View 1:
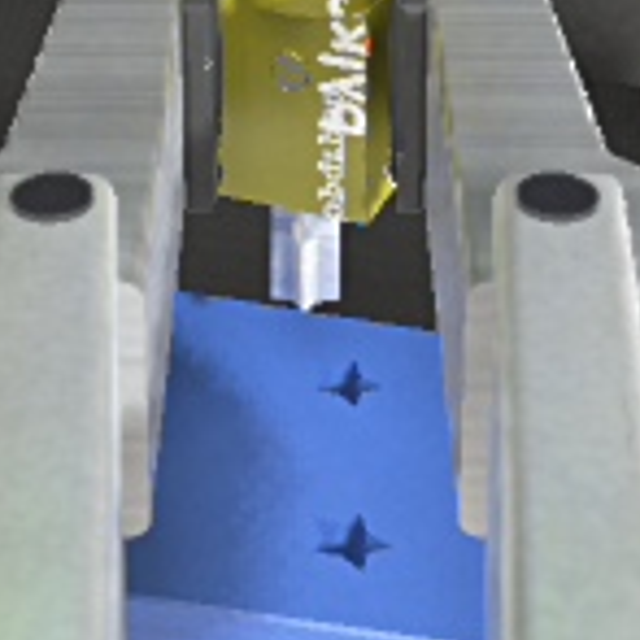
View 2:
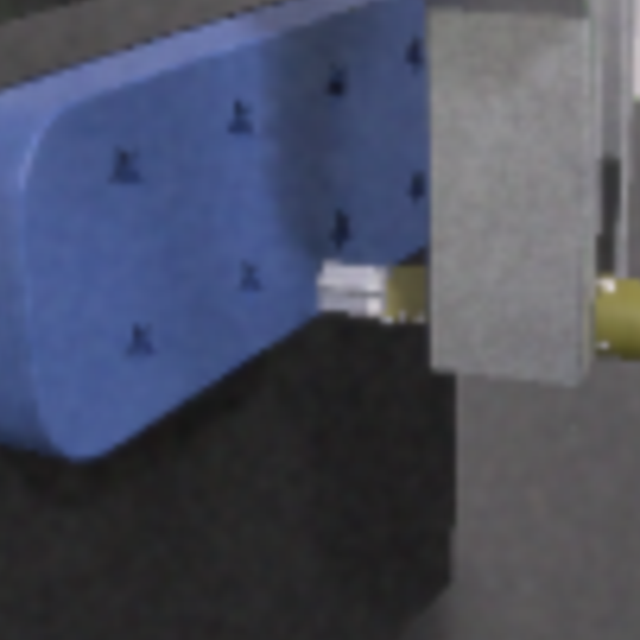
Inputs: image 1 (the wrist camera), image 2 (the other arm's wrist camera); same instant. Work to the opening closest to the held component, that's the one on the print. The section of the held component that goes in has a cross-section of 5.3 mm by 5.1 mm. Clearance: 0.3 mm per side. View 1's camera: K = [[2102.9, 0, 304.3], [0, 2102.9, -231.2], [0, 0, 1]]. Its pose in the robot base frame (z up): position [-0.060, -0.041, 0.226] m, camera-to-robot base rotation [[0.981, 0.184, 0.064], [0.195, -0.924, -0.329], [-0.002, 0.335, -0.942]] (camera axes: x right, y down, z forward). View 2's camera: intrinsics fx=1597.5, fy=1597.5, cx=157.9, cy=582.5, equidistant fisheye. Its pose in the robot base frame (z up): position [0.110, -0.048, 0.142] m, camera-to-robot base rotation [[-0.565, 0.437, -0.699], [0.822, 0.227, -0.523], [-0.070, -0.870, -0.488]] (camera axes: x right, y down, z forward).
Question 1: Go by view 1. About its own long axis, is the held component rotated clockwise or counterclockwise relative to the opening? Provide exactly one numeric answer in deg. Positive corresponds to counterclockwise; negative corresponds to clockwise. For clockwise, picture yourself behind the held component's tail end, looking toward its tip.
-22
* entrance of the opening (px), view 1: (343, 381)
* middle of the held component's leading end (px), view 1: (305, 293)
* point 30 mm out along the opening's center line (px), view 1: (418, 53)
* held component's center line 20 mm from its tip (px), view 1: (305, 67)
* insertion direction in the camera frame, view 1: [-0.18, 0.93, 0.33]
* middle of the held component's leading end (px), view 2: (322, 286)
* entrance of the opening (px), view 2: (250, 282)
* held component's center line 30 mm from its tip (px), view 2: (580, 313)
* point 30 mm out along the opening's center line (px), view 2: (492, 320)
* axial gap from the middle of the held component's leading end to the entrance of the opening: 7.0 mm
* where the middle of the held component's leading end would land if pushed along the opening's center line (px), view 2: (270, 278)
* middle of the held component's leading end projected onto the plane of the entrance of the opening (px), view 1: (289, 366)

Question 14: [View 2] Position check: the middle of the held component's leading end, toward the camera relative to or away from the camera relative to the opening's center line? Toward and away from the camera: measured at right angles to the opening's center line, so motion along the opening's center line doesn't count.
away

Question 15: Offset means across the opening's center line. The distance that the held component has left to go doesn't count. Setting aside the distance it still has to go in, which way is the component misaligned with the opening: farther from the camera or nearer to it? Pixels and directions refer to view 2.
Farther

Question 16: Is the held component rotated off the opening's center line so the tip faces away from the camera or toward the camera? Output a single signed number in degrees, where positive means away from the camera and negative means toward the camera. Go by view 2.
-10
